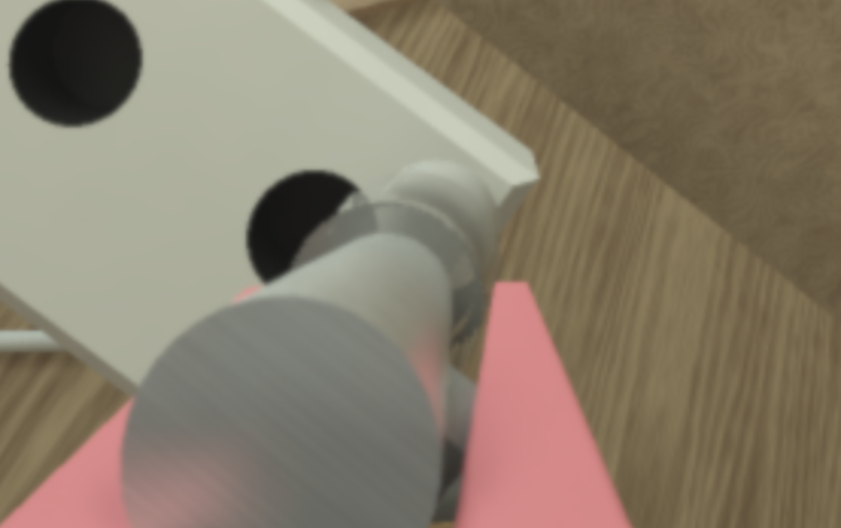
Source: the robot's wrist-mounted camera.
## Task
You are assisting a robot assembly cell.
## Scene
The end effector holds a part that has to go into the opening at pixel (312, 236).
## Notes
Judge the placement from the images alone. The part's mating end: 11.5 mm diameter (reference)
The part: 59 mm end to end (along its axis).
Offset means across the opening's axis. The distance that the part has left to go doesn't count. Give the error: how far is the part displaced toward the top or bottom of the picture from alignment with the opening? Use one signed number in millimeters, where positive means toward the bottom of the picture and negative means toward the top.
-1.3 mm
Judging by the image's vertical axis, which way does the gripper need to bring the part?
Down
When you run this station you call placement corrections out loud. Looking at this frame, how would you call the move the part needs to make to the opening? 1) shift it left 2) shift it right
1
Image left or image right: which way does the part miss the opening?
Image right
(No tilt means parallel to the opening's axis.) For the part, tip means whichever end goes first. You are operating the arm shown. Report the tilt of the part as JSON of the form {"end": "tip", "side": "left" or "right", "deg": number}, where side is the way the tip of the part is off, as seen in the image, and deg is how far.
{"end": "tip", "side": "right", "deg": 6.4}
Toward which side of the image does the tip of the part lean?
Right
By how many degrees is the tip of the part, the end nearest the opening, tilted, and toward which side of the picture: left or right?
6.4° to the right
